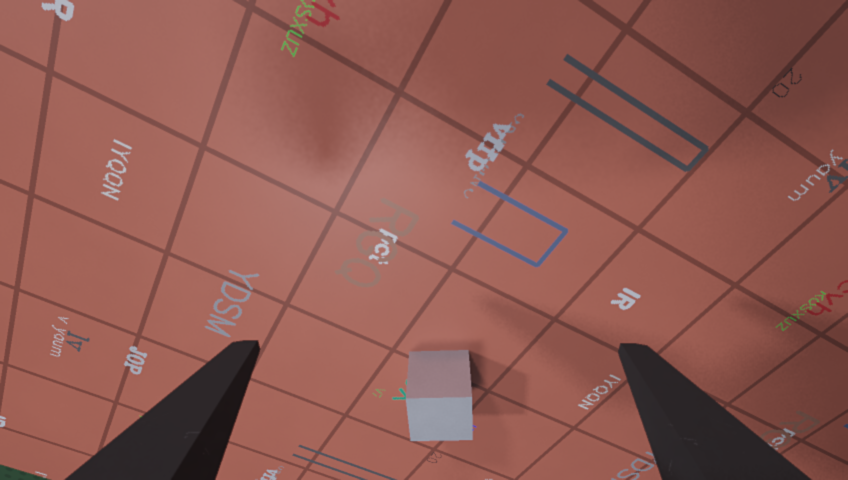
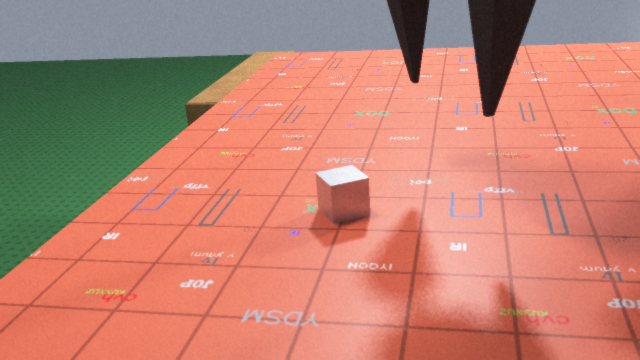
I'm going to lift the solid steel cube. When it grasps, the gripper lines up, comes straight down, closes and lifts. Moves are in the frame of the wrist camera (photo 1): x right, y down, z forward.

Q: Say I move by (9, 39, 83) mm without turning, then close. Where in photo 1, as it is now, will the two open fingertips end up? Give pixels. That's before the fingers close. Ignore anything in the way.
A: (342, 391) and (562, 393)

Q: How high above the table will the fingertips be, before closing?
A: 18 mm

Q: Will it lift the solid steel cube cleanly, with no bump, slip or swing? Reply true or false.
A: true

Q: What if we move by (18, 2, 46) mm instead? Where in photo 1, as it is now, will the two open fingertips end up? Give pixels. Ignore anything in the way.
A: (351, 321) and (618, 323)

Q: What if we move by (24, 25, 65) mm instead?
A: (370, 371) and (612, 373)

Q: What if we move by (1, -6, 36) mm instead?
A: (297, 305) and (578, 306)

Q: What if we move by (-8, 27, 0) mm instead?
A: (228, 443) and (587, 448)

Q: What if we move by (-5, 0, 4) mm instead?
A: (248, 341) and (596, 344)

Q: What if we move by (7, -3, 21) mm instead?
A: (304, 321) and (615, 324)

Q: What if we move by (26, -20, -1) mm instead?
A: (353, 273) and (716, 275)

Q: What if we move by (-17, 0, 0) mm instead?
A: (197, 344) and (555, 347)
